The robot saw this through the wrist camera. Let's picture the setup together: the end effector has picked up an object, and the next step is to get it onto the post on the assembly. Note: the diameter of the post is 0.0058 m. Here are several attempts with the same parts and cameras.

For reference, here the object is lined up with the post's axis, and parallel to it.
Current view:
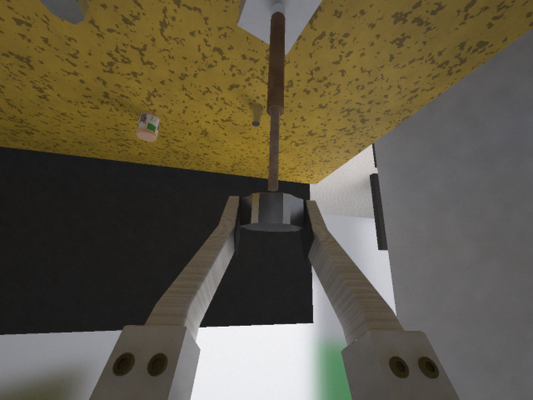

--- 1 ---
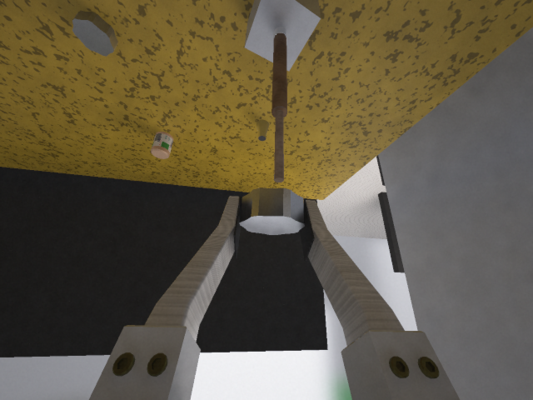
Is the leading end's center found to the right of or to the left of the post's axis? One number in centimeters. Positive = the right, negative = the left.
-0.34

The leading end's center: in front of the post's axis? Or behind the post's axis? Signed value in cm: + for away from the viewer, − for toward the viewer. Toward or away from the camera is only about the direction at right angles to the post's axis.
-0.05

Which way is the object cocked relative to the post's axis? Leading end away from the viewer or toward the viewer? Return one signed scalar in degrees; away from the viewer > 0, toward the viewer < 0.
2

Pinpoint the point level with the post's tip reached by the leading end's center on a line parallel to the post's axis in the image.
(273, 179)

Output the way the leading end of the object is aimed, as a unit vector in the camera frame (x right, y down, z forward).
[0.04, -0.91, 0.42]

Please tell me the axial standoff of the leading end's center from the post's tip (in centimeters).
1.38
